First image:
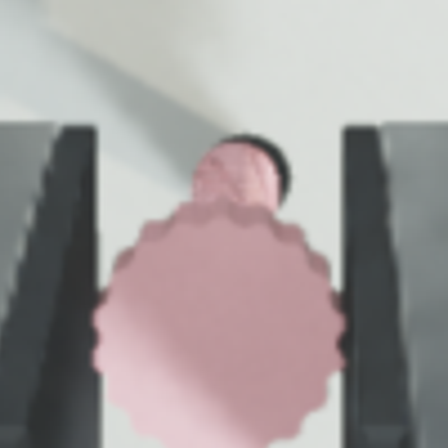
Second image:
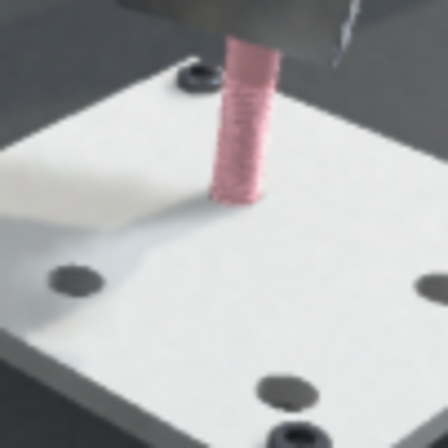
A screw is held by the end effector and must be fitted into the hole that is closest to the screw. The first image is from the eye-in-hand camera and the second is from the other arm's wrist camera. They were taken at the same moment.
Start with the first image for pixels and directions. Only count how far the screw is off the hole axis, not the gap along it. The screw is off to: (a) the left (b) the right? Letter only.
a
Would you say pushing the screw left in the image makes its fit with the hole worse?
Yes
